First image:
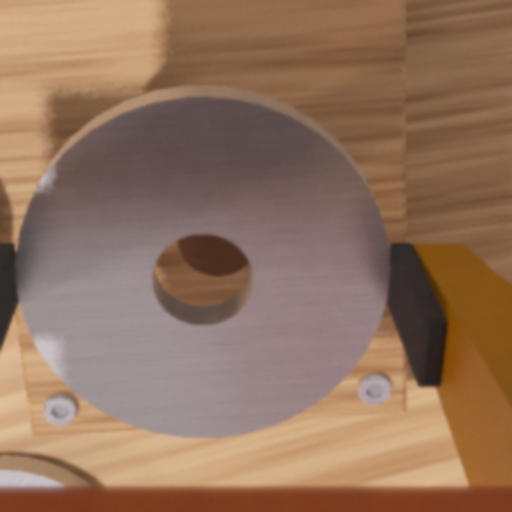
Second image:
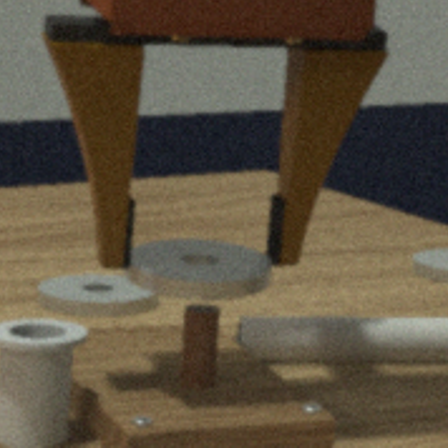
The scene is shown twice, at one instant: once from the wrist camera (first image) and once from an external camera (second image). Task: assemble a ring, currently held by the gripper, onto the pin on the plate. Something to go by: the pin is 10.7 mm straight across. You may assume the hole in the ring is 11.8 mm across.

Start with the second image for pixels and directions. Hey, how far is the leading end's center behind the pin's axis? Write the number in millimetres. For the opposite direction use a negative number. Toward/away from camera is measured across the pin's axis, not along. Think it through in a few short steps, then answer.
The second image: leading end at x=198, y=277, pin at x=202, y=308
The first image: leading end at x=202, y=262, pin at x=218, y=238
Let g be the gap along the axis, d the offset away from the second image's camera, and s the offset to the right in the second image
s ≈ -1.9 mm
In the second image it looks 9.2 mm out along the axis: 0.97 g + 0.24 d = 9.2
In the first image it looks 2.8 mm out along the axis: 0.3 g - 0.91 d + 0.29 s = 2.8
Solving: g = 9.6 mm, d = -0.5 mm
Final answer: -0.5
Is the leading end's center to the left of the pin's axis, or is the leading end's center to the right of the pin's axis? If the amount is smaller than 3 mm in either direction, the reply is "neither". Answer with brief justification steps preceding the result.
Leading end at x=198, y=277, pin at x=202, y=308
Gap along the axis ≈ 9.6 mm
Pushed straight on, it lands at x=196, y=308
Its miss has a component of 6.3 px to the left
Scale that way ≈ 3.34 px/mm
Offset = 6.3 / 3.34 = 1.9 mm
Final answer: neither
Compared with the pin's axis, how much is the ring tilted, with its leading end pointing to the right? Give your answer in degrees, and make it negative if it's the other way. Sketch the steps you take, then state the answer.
Leading end at x=198, y=277
10 mm back along its center line: x=201, y=245
If it were straight, that would be at x=200, y=244
The difference has a component of 0.7 px to the right
At about 3.35 px/mm, that's 0.7 / 3.35 = 0.2 mm
Its rear end leans asin(0.2 / 10) = 1° that way, so its leading end points to the left
Final answer: -1
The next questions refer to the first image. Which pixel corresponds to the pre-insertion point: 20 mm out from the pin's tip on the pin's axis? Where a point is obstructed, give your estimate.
x=220, y=292
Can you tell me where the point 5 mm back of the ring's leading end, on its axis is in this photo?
x=202, y=279
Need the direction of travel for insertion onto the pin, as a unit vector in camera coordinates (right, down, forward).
[0.00, -0.35, 0.94]
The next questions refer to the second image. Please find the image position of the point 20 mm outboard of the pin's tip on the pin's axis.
x=206, y=242
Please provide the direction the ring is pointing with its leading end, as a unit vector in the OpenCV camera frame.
[-0.10, 0.99, 0.07]
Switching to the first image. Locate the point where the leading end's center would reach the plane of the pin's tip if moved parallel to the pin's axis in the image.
x=202, y=238
